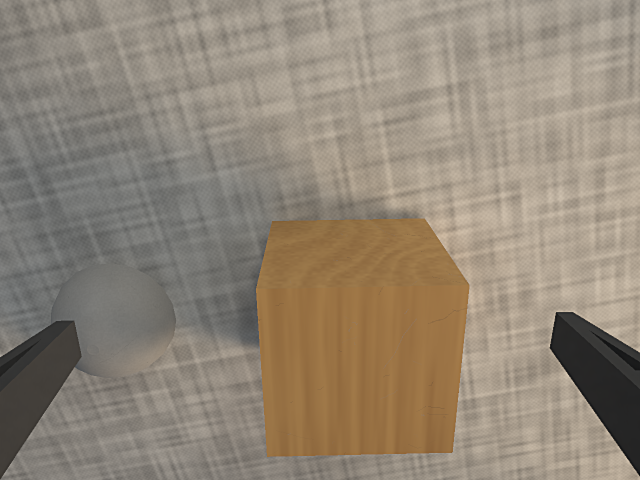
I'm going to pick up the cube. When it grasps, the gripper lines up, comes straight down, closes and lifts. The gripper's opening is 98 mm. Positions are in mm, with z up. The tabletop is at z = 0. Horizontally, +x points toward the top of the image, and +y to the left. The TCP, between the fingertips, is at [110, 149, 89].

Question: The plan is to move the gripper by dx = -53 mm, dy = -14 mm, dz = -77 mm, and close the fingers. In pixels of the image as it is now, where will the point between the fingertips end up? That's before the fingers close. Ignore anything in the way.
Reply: [350, 348]

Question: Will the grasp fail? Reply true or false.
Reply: false

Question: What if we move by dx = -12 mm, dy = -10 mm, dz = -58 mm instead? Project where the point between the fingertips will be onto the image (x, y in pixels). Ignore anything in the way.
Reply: [345, 269]

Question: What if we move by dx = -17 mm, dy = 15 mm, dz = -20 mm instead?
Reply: [259, 353]

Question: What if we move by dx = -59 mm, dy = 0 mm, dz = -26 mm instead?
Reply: [316, 461]

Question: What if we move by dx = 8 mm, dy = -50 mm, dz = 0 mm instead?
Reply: [564, 299]

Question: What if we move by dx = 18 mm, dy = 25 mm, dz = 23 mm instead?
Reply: [147, 313]

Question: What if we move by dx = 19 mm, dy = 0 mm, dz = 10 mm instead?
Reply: [316, 272]
